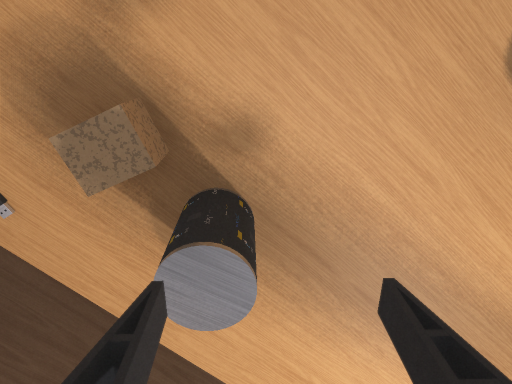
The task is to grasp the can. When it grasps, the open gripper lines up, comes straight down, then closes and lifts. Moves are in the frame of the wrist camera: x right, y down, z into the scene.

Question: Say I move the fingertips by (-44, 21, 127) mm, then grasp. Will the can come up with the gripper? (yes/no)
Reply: yes

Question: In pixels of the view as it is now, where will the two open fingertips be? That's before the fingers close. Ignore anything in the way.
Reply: (152, 274) and (263, 273)

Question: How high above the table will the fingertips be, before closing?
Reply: 88 mm

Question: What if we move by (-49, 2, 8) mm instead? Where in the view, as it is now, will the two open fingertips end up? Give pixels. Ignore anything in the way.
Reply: (54, 297) and (259, 295)

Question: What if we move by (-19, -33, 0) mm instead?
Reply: (118, 214) and (334, 213)

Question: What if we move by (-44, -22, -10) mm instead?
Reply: (37, 247) and (271, 245)

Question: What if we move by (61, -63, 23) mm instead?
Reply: (309, 147) and (490, 146)

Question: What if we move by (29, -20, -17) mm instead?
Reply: (234, 255) and (478, 252)

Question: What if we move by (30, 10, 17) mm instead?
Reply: (242, 309) and (432, 306)

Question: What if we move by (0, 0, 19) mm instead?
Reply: (176, 285) and (365, 283)
